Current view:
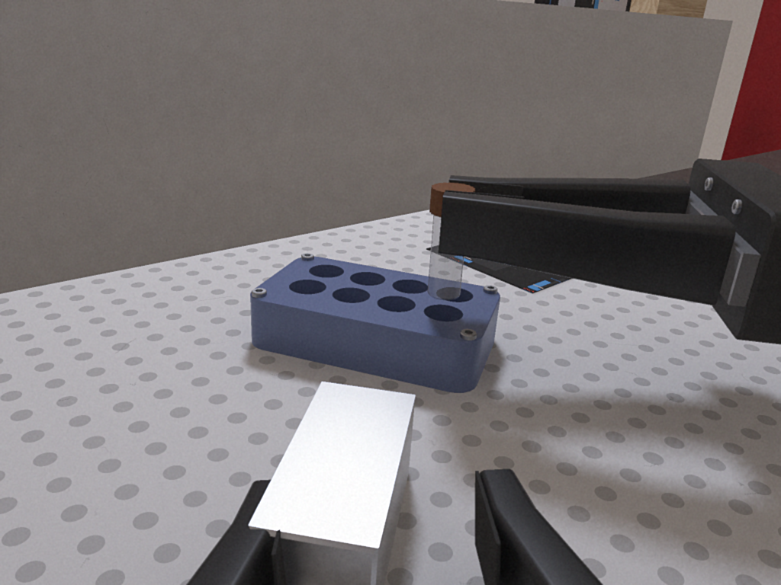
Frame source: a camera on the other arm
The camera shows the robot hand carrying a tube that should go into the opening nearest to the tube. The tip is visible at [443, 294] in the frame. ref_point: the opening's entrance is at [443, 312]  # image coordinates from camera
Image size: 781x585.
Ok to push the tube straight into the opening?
Yes. It's lined up and straight, so push it straight in.
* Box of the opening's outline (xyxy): [423, 304, 463, 321]
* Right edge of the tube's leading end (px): [458, 295]
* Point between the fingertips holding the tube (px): [444, 212]
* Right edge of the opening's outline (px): [463, 314]
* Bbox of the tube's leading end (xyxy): [429, 288, 458, 300]
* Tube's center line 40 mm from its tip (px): [451, 203]
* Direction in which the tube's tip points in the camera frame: [-0.05, 0.92, 0.40]
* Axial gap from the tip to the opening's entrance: 8 mm
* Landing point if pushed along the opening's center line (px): [441, 312]
